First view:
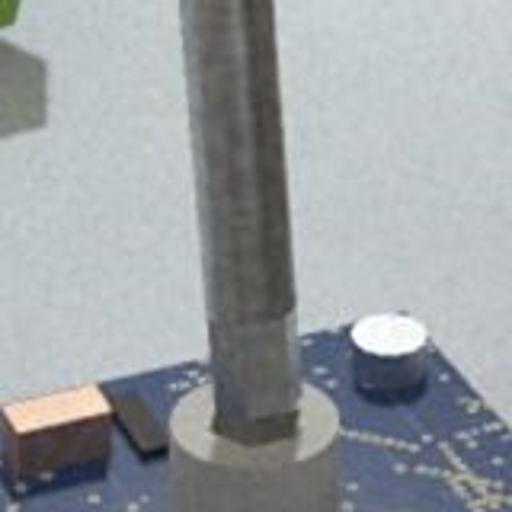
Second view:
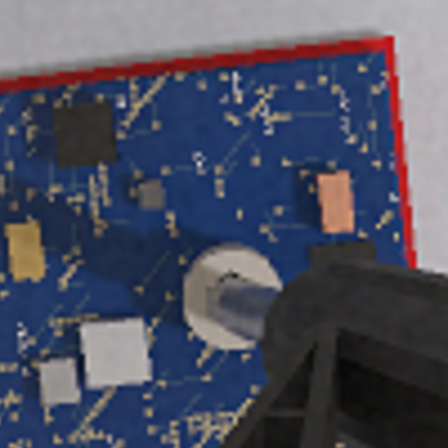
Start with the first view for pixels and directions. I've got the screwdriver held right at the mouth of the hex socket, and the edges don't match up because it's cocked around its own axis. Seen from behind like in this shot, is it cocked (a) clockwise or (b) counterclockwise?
a
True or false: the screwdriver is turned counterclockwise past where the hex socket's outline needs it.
False
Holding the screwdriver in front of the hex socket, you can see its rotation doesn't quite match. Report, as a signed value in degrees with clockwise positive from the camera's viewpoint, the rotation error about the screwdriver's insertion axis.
+6 degrees
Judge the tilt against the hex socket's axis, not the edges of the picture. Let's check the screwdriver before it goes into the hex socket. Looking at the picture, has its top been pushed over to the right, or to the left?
Left
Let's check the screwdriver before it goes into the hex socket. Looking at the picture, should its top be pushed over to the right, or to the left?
Right
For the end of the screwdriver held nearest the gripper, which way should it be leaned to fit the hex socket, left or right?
right
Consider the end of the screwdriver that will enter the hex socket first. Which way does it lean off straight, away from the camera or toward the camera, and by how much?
Toward the camera, 11°
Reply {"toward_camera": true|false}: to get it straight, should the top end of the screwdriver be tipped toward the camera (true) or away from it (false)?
{"toward_camera": true}
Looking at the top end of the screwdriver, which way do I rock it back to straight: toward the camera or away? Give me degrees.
Toward the camera, 11°
